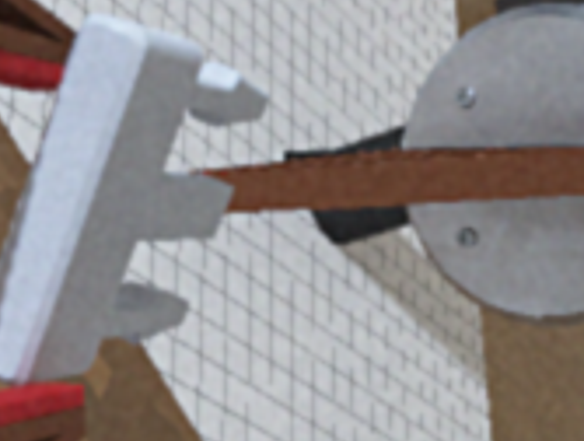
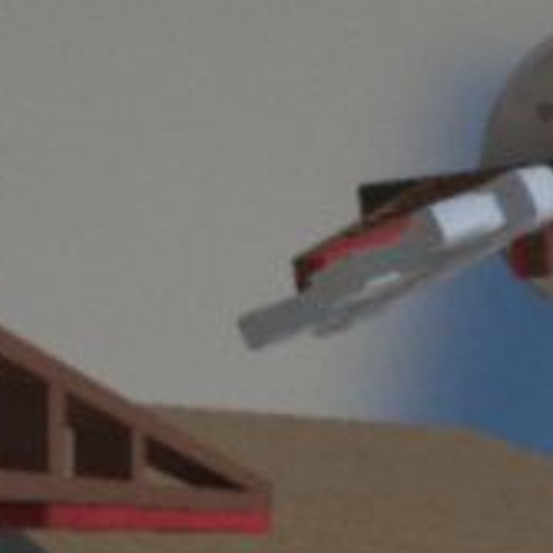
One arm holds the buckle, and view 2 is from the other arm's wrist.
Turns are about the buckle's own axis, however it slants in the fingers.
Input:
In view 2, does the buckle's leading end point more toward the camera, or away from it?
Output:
toward
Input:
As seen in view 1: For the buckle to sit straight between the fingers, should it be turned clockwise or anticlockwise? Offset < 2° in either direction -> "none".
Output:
anticlockwise
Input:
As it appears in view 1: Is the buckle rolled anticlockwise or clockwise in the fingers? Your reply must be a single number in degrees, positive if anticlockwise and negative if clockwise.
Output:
-23
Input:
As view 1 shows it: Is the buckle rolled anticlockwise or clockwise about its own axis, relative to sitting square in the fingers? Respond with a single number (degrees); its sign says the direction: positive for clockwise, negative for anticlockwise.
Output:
23
